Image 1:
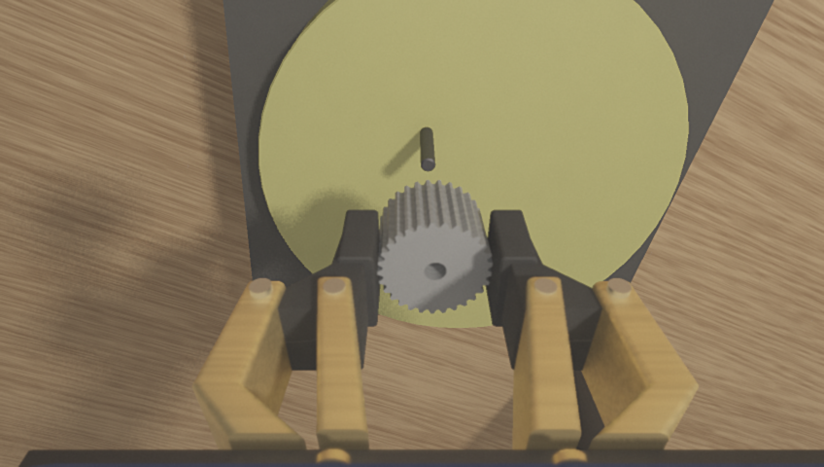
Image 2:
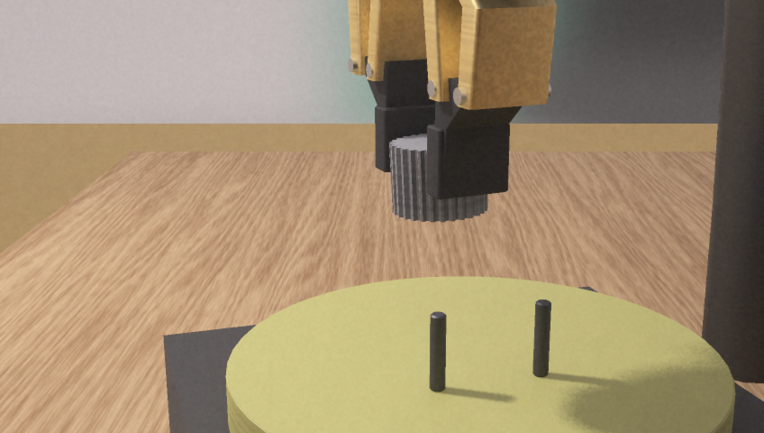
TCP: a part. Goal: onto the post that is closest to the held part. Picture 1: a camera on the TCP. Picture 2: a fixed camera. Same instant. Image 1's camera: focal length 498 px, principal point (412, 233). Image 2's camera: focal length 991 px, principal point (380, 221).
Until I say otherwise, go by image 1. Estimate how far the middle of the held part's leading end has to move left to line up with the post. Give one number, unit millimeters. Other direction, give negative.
0
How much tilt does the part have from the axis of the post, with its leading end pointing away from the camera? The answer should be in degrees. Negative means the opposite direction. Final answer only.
2
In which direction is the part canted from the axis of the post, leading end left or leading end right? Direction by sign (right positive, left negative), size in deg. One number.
-2
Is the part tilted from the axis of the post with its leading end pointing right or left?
Left
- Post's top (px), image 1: (428, 165)
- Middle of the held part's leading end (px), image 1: (430, 224)
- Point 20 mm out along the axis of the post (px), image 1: (429, 197)
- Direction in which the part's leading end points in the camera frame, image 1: [-0.03, -0.57, 0.82]
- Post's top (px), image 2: (438, 313)
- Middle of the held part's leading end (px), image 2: (440, 209)
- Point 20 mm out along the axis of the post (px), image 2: (438, 252)
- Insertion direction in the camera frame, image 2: [0.01, 0.96, 0.27]
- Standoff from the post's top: 34 mm
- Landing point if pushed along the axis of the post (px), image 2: (438, 314)
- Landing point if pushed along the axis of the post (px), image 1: (427, 166)
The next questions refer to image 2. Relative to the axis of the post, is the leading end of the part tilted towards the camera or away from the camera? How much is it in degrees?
0 degrees
